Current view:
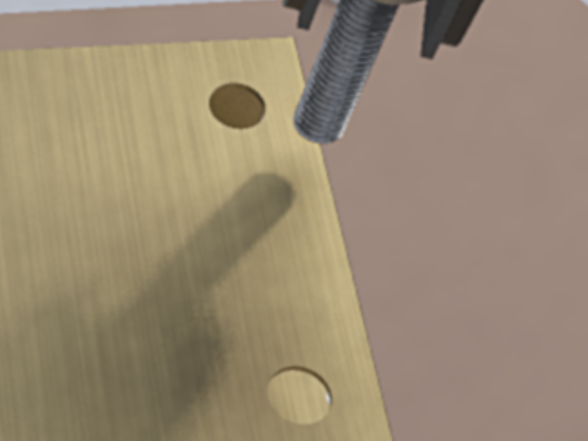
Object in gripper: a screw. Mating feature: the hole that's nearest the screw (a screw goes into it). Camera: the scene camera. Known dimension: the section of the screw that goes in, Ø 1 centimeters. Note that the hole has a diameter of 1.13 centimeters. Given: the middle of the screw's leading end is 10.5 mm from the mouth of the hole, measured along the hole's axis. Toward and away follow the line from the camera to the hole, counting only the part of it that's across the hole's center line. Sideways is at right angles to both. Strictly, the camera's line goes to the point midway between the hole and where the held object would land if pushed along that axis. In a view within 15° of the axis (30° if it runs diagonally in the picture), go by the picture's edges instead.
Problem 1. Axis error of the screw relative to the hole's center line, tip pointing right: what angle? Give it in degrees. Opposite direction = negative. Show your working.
Tip at [317, 124]
30 mm back along its center line: [361, 21]
If it were straight, that would be at [354, 27]
The difference has a component of 5.2 px right
At about 5.9 px/mm, that's 5.2 / 5.9 = 0.9 mm
Its rear end leans asin(0.9 / 30) = 2° that way, so its tip points left
Answer: -2
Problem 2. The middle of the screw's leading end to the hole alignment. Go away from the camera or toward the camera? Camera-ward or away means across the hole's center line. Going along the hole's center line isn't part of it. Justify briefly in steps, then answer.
Tip at [317, 124], hole at [237, 105]
Gap along the axis ≈ 10.5 mm
Pushed straight in, it lands at [306, 155]
Its miss has a component of 26.1 px toward the camera
Scale that way ≈ 4.13 px/mm
Offset = 26.1 / 4.13 = 6.3 mm
Answer: away
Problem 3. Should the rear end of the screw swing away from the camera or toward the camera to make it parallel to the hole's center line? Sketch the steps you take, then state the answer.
If it were straight, the screw would be seen about 37° from end-on
It's seen about 41° from end-on
Its rear end leans 41 - 37 = 4° away from the camera, so its tip points toward the camera
Answer: toward
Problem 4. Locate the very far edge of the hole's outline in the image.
[244, 84]
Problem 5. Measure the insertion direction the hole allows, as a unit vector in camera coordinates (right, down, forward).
[0.00, 0.57, 0.82]
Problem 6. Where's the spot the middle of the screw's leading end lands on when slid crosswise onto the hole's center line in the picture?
[246, 74]
